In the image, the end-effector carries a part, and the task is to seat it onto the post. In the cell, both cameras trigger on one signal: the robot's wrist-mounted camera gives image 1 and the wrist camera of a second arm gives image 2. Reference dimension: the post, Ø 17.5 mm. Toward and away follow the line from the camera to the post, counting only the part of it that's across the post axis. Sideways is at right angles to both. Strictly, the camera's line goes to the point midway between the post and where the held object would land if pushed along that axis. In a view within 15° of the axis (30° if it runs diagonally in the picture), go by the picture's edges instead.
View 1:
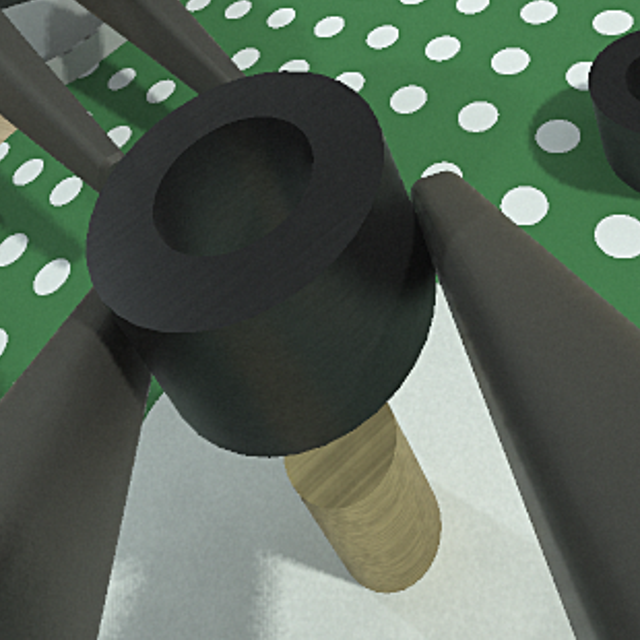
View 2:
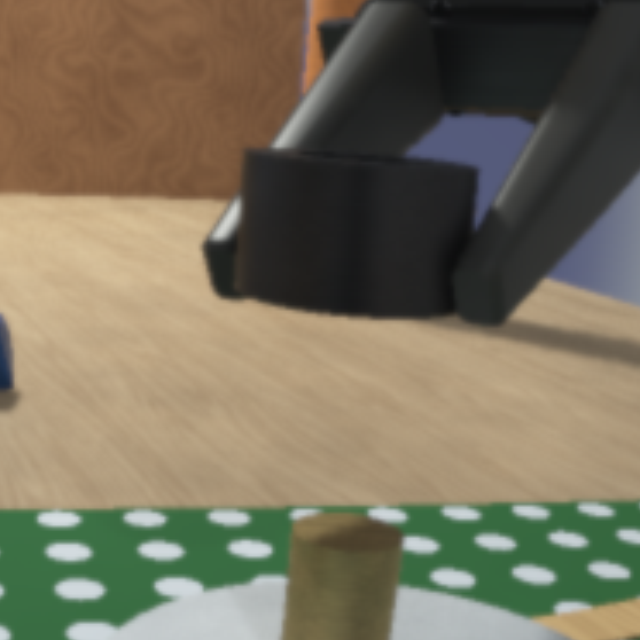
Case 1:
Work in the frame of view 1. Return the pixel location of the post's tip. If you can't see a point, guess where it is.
(338, 439)
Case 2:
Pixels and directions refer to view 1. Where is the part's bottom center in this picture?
(295, 300)
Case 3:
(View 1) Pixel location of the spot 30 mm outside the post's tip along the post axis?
(267, 314)
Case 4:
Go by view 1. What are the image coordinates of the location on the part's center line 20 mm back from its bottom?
(236, 187)
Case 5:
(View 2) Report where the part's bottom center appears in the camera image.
(350, 296)
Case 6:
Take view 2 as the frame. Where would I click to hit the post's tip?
(348, 531)
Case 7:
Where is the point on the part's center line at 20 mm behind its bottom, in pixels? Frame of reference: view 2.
(360, 165)
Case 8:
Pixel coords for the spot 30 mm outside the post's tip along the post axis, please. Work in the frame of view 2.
(368, 340)
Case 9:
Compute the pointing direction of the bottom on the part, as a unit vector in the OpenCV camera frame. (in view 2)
[-0.05, 0.96, 0.29]
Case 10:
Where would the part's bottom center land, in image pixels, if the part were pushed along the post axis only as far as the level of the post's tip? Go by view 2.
(328, 516)
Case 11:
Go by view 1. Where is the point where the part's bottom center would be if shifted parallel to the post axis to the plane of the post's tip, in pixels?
(379, 455)
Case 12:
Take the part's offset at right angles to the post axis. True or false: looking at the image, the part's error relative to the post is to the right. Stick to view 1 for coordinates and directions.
True
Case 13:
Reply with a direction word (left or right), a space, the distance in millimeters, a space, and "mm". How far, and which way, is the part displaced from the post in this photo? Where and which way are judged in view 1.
right 3.9 mm
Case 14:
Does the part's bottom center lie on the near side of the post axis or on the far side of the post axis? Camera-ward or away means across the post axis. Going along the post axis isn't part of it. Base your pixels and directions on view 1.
near side
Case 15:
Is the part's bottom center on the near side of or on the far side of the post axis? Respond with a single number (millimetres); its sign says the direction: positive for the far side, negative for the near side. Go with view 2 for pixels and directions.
5.8
